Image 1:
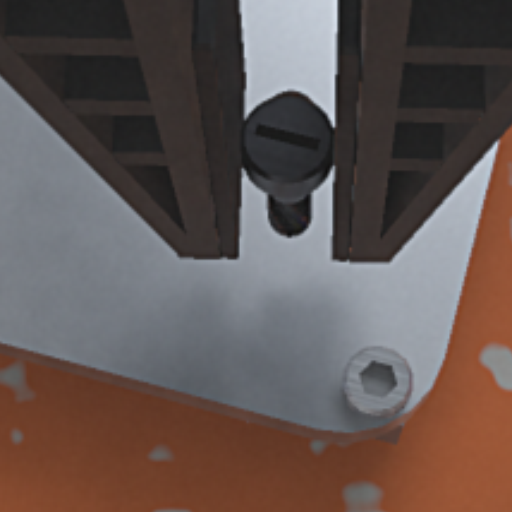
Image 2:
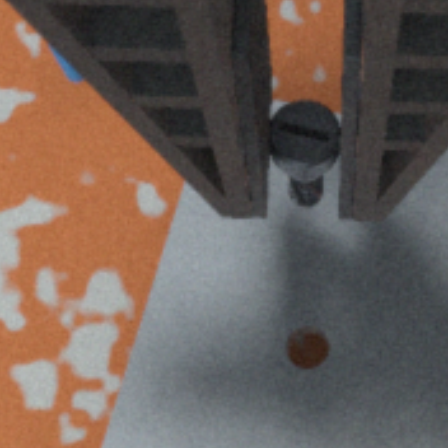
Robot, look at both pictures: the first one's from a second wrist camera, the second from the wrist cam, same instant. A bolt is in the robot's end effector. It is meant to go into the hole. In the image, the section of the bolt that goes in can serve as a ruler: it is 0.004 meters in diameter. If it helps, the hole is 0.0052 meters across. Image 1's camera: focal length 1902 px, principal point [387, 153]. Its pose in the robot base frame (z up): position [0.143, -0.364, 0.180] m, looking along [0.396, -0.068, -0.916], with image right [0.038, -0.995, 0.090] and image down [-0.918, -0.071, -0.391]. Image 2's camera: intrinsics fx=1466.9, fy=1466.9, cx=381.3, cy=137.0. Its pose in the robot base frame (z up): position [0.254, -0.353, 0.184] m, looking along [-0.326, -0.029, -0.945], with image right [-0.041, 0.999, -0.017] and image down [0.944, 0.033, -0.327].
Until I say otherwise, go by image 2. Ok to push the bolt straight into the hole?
No. Tilt the bolt's rear end 3° left and 2° down in the image, pivoting on its tip. Move the bolt 15.6 mm down in the image. Then guide it straight in.
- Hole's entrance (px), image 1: [291, 114]
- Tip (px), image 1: [290, 217]
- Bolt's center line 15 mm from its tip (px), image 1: [288, 156]
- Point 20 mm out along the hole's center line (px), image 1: [301, 21]
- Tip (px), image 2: [306, 192]
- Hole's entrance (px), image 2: [307, 347]
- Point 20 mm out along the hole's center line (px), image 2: [295, 311]
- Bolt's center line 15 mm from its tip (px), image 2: [304, 146]
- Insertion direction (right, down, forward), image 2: [0.02, 0.33, 0.94]
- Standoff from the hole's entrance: 12.5 mm
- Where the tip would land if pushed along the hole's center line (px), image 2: [313, 222]
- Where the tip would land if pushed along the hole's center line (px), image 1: [284, 264]
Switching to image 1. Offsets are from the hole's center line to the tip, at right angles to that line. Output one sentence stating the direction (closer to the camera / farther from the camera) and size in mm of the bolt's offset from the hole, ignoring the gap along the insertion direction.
The bolt is 15.6 mm closer to the camera.
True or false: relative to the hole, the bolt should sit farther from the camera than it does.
True
